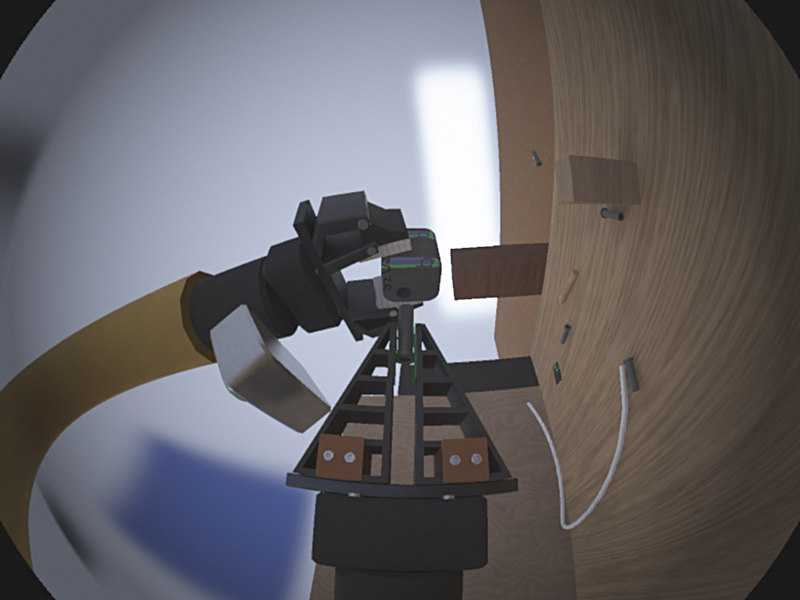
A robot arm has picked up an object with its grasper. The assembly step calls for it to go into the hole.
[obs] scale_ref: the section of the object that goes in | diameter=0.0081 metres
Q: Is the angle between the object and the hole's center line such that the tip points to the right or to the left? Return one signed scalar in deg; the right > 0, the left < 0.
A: 4
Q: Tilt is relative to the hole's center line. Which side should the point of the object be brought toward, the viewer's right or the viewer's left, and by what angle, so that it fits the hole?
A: The viewer's left, 4°
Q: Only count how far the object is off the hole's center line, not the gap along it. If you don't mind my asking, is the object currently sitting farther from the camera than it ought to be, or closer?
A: farther
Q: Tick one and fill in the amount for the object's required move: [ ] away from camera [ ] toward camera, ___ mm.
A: Toward camera, 6 mm
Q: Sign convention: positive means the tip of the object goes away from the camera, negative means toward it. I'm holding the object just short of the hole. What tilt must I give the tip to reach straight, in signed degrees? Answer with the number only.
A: 4
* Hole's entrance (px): [404, 293]
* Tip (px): [406, 308]
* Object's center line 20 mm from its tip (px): [405, 340]
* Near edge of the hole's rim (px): [403, 287]
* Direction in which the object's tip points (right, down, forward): [0.03, -0.78, 0.63]
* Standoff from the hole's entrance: 6 mm
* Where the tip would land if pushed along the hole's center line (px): [405, 300]
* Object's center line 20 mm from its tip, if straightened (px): [408, 338]
